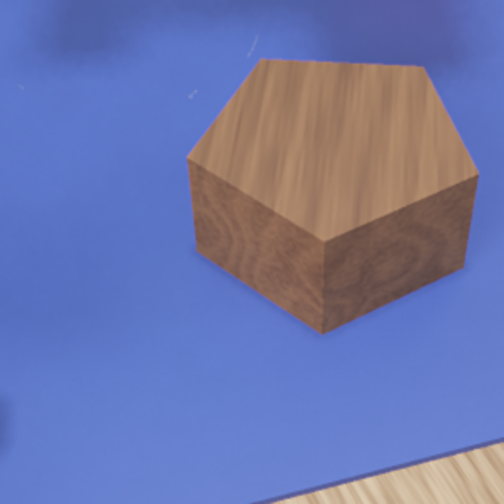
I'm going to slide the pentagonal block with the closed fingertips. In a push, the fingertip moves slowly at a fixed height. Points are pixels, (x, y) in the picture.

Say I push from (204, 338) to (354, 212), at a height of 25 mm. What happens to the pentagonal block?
It slides, and turns counterclockwise by about 20° (seen from above).
